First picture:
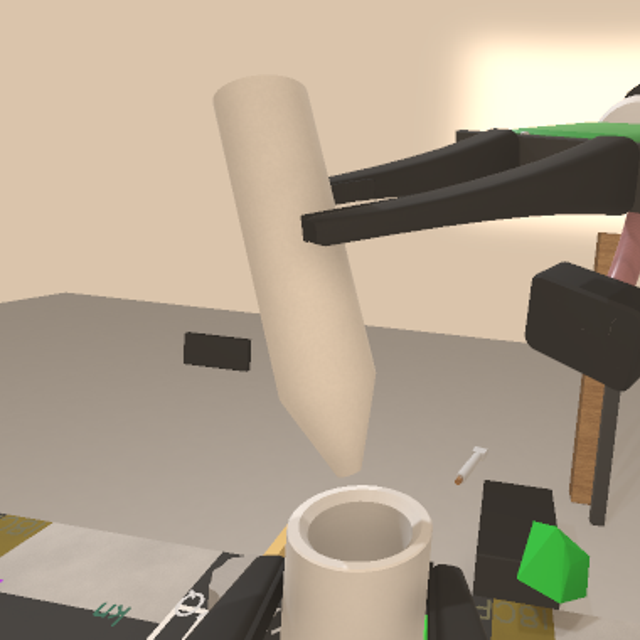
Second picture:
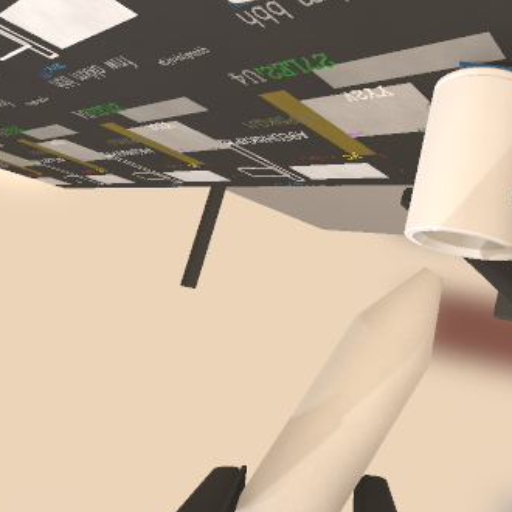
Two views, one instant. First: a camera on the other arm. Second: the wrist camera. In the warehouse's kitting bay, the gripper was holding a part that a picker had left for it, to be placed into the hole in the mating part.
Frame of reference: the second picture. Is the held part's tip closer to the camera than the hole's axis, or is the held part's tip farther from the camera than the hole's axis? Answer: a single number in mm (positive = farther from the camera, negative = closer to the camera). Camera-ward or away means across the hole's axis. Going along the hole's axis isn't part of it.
-1

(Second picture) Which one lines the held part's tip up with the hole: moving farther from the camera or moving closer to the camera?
farther
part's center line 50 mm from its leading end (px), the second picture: (328, 442)

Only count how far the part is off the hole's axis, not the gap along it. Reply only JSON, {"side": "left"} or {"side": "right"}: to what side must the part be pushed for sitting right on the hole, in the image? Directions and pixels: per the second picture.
{"side": "right"}

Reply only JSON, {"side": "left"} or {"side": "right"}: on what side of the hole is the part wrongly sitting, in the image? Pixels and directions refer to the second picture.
{"side": "left"}
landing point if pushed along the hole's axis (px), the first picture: (346, 509)

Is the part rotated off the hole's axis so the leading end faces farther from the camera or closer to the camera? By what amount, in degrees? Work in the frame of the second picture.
closer, 4°

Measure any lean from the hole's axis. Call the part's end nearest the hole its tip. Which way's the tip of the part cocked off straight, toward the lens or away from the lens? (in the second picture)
Toward
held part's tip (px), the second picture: (434, 273)
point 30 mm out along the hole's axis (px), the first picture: (371, 391)
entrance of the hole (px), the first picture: (361, 521)

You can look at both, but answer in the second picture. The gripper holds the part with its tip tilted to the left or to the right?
The tip is tilted to the right.

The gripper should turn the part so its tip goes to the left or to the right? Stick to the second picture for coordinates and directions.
So the tip goes to the left.
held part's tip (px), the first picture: (349, 472)
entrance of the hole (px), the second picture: (461, 245)
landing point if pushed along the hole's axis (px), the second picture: (440, 240)
